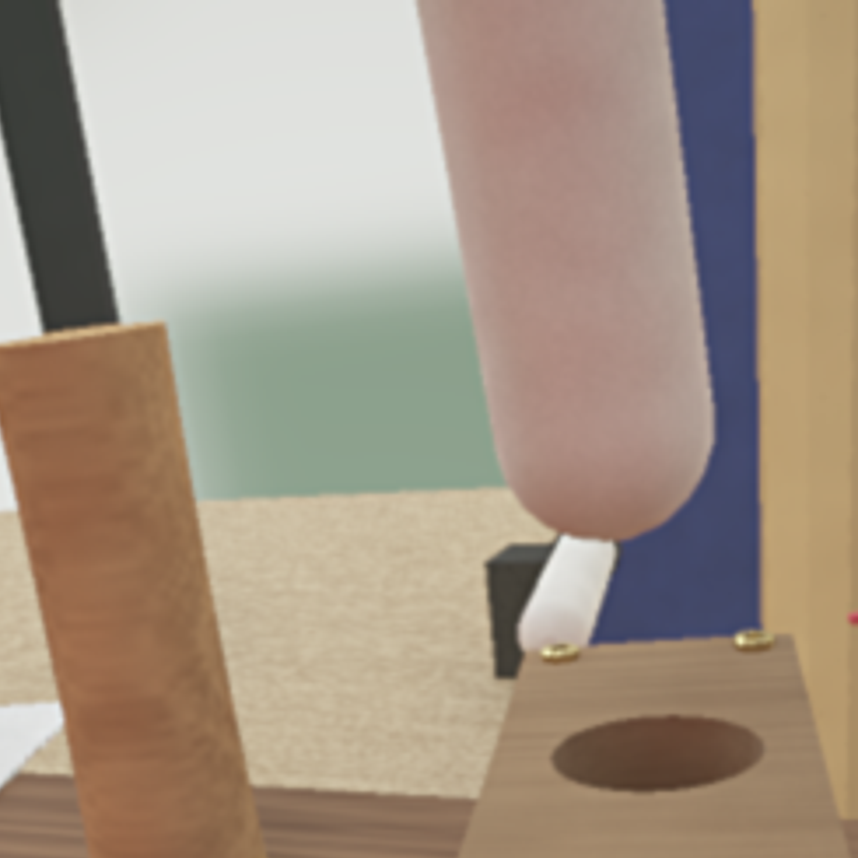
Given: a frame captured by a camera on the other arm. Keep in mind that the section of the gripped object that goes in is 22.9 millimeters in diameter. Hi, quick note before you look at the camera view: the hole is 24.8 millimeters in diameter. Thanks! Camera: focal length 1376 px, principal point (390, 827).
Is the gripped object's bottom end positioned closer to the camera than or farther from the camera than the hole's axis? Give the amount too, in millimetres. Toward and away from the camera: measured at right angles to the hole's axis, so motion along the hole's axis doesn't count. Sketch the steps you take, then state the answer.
Lower end at (618, 536), hole at (655, 751)
Gap along the axis ≈ 26.1 mm
Pushed straight in, it lands at (631, 757)
Its miss has a component of 5.1 px closer to the camera
Scale that way ≈ 3.1 px/mm
Offset = 5.1 / 3.1 = 1.6 mm
Answer: closer, 1.6 mm
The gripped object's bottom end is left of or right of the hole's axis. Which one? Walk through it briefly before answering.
Lower end at (618, 536), hole at (655, 751)
Gap along the axis ≈ 26.1 mm
Pushed straight in, it lands at (631, 757)
Its miss has a component of 25.1 px left
Scale that way ≈ 8.67 px/mm
Offset = 25.1 / 8.67 = 2.9 mm
Answer: left
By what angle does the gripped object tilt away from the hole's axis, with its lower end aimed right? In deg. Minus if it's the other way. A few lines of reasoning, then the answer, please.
Lower end at (618, 536)
30 mm back along its center line: (574, 245)
If it were straight, that would be at (602, 240)
The difference has a component of 28.2 px left
At about 10.04 px/mm, that's 28.2 / 10.04 = 2.8 mm
Its top leans asin(2.8 / 30) = 5° that way, so its lower end points right
Answer: +5
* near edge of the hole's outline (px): (658, 792)
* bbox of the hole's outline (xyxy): [550, 715, 764, 792]
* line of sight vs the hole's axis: 69°
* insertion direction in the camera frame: [0.12, 0.91, 0.40]
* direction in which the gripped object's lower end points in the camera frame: [0.21, 0.91, 0.36]
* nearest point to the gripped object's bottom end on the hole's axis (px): (645, 530)
